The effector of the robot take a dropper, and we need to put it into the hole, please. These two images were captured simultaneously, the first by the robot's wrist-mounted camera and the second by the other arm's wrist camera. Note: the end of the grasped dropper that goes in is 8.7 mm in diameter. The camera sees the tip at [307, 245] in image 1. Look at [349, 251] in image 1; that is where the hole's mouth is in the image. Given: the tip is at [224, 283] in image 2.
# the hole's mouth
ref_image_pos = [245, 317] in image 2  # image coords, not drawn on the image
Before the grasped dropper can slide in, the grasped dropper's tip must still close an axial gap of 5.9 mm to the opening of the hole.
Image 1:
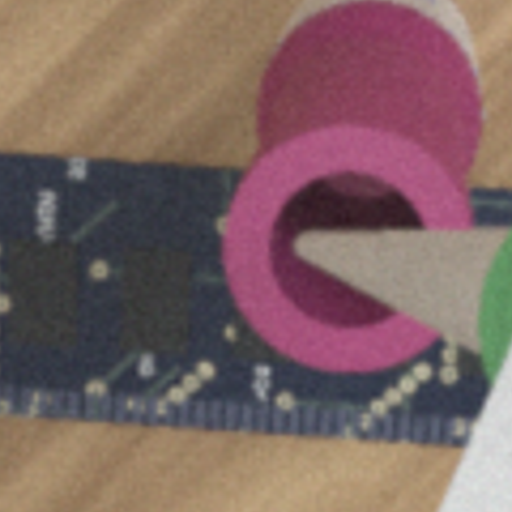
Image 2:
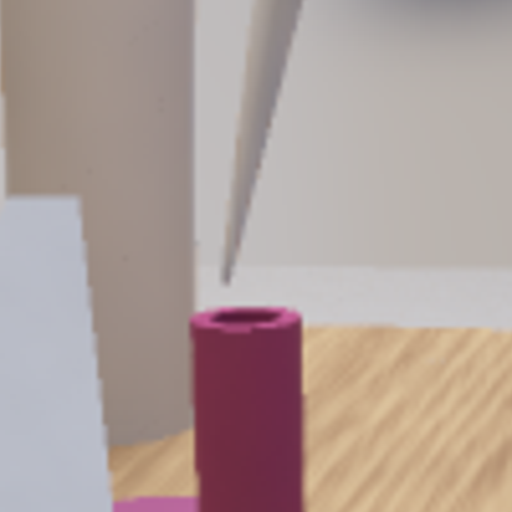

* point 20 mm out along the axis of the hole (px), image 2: [241, 198]
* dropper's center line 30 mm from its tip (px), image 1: [449, 280]
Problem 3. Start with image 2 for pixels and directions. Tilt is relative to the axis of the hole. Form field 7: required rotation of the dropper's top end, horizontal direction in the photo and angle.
Left, 12°
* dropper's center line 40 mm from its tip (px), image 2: [268, 48]
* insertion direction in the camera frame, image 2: [0.07, 0.97, 0.22]
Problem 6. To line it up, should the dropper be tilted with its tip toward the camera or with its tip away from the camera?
Tilt it 16° with its tip away from the camera.
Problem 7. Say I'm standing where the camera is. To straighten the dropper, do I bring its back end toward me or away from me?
Toward
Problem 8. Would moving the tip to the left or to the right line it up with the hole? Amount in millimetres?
right, 3.2 mm
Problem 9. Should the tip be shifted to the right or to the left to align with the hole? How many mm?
right, 3.2 mm
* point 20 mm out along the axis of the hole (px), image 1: [339, 316]
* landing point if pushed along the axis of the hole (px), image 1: [311, 228]
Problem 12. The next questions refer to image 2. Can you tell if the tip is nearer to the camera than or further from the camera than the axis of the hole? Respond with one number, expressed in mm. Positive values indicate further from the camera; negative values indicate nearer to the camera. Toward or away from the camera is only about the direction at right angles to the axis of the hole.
0.1
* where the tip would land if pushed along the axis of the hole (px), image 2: [225, 317]
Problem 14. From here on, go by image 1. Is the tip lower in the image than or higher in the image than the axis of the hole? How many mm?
higher, 1.7 mm
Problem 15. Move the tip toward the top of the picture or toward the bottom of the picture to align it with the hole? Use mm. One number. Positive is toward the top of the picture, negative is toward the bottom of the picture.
-1.7
